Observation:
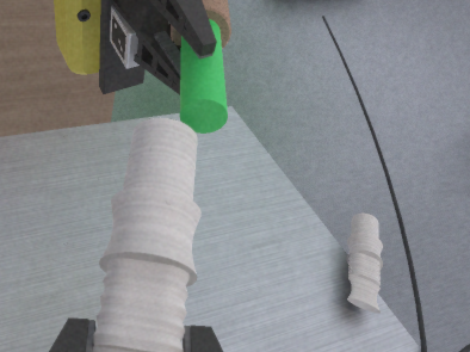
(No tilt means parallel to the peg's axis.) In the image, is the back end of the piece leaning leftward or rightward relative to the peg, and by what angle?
Leftward, 4°
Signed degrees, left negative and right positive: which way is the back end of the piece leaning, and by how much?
-4°
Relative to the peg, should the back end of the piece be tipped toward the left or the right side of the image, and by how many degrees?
Toward the right side, 4 degrees
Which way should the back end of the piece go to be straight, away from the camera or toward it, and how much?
Toward the camera, 9 degrees.
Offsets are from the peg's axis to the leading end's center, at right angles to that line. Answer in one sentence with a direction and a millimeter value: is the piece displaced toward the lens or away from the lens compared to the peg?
It is displaced 5.9 mm away from the lens.
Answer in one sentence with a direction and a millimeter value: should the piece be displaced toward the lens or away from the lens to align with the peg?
It should be displaced 5.9 mm toward the lens.
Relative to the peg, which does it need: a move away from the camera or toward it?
toward
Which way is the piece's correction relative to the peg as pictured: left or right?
Right
